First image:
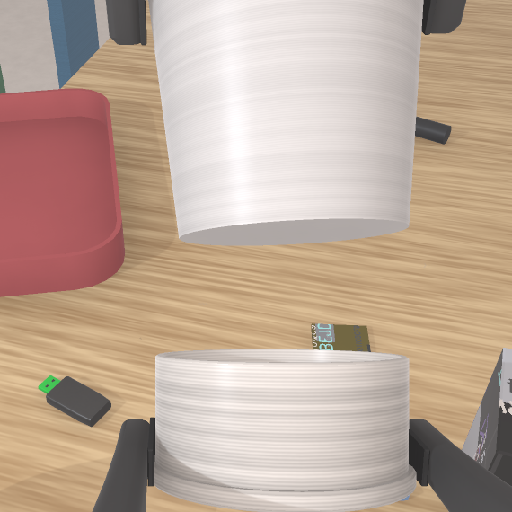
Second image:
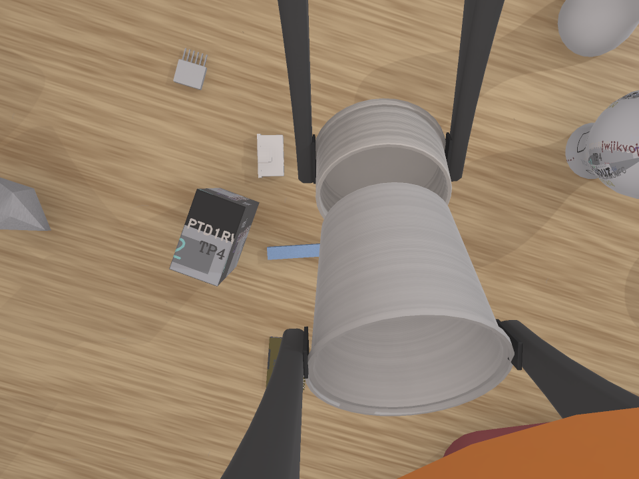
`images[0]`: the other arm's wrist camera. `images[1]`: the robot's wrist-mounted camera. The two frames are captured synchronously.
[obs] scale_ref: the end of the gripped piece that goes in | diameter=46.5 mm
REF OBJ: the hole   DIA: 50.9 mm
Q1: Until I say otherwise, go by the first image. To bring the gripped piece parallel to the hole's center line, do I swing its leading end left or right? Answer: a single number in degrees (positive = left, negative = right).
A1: +2
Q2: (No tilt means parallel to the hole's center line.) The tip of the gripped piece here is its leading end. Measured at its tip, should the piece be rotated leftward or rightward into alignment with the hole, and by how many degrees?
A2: Leftward, 2°
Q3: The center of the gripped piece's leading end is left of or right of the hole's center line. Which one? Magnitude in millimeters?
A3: Right, 2.5 mm
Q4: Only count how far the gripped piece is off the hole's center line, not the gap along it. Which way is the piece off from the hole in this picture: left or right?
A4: right
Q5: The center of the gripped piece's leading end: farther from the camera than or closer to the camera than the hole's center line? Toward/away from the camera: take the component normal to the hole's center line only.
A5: Closer
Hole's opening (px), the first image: (278, 354)
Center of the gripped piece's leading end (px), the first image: (291, 234)
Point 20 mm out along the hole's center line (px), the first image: (279, 263)
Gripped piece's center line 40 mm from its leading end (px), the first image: (284, 40)
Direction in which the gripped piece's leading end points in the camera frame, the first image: [0.04, 1.00, 0.01]
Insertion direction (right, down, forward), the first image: [0.00, 1.00, 0.01]
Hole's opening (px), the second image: (383, 197)
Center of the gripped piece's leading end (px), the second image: (386, 231)
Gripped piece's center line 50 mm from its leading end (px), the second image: (405, 356)
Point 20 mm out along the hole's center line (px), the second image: (387, 234)
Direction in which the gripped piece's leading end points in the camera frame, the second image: [-0.03, -0.74, 0.67]
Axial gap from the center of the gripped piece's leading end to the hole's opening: 25.4 mm
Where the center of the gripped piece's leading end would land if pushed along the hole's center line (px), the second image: (381, 182)
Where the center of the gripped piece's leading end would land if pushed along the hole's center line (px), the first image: (290, 356)
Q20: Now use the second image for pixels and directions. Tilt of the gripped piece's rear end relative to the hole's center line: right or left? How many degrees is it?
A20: Right, 2°
